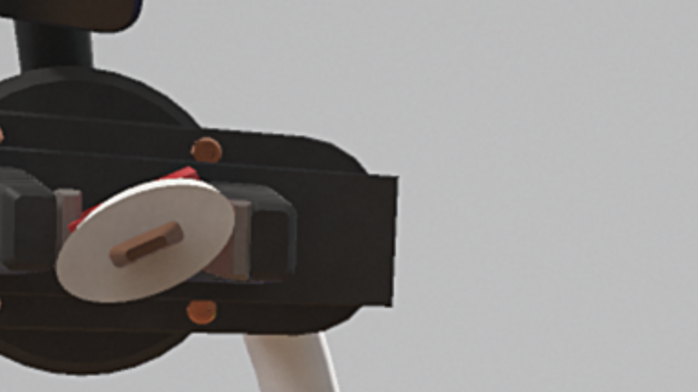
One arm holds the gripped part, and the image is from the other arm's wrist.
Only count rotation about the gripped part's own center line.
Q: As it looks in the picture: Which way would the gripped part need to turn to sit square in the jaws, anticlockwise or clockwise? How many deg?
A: Clockwise, 28°

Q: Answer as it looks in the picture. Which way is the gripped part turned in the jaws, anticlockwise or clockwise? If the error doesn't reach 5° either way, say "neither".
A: Anticlockwise
